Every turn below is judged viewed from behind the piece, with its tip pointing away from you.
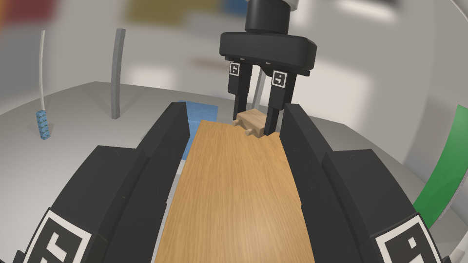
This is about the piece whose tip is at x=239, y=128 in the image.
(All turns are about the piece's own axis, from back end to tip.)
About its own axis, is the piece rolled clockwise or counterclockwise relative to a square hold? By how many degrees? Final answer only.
counterclockwise, 6 deg
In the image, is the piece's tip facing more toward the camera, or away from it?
toward
